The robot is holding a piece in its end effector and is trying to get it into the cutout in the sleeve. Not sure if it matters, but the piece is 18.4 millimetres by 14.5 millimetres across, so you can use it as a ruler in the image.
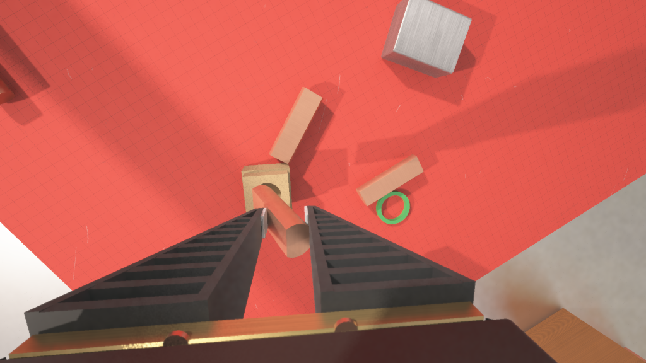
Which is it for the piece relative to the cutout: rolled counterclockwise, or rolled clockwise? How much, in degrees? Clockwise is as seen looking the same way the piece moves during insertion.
clockwise, 2°
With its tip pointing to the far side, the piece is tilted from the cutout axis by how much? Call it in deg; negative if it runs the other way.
-4
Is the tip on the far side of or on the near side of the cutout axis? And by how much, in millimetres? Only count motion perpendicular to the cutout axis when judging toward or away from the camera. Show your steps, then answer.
Tip at (260, 198), cutout at (267, 196)
Gap along the axis ≈ 18.6 mm
Pushed straight in, it lands at (262, 190)
Its miss has a component of 5.1 px to the near side
Scale that way ≈ 1.32 px/mm
Offset = 5.1 / 1.32 = 3.9 mm
So: near side, 3.9 mm
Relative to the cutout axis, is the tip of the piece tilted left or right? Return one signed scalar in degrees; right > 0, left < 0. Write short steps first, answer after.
Tip at (260, 198)
50 mm back along its center line: (290, 233)
If it were straight, that would be at (256, 227)
The difference has a component of 34.8 px right
At about 2.03 px/mm, that's 34.8 / 2.03 = 17.1 mm
Its back end leans asin(17.1 / 50) = 20° that way, so its tip points left
So: -20
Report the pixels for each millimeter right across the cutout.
1.4
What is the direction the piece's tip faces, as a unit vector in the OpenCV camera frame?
[-0.49, -0.31, 0.82]
